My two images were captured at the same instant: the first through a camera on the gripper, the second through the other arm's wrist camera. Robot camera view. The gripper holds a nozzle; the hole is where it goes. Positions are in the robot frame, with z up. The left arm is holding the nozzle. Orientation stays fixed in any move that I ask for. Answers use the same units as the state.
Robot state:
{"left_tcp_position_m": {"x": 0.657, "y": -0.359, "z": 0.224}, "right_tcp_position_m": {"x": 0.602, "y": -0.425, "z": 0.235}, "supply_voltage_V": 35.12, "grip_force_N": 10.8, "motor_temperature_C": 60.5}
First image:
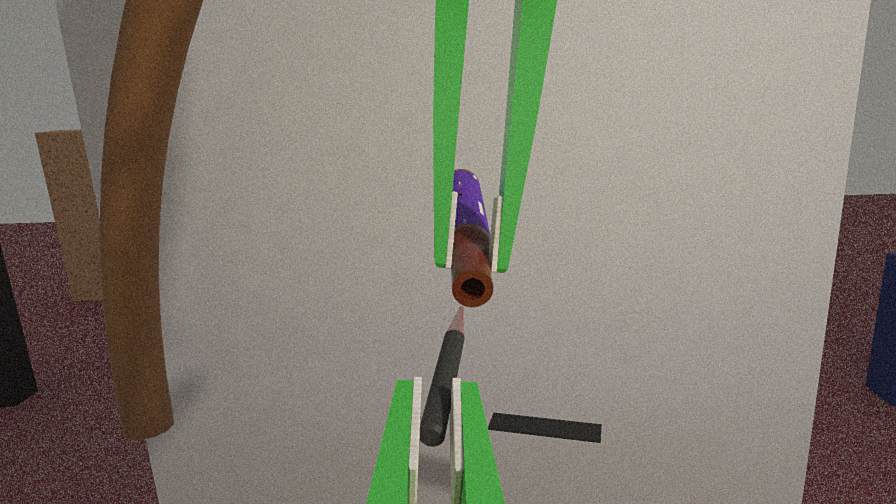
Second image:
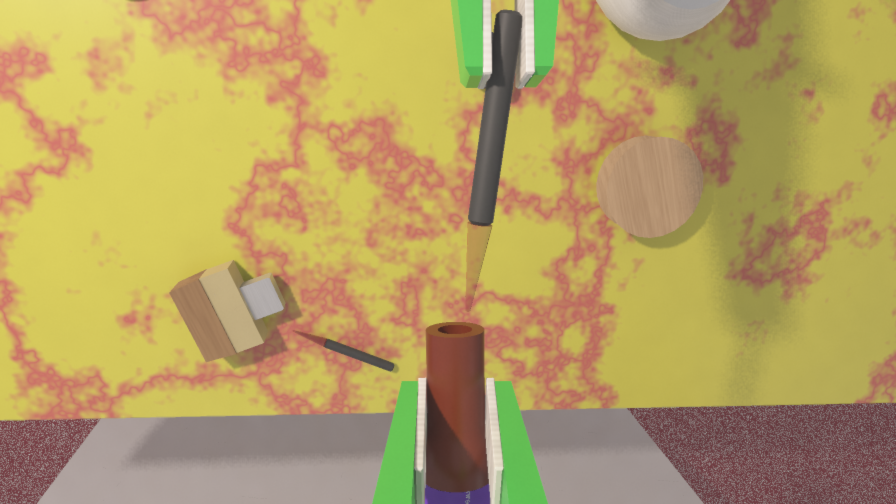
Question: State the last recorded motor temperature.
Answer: 60.5 C
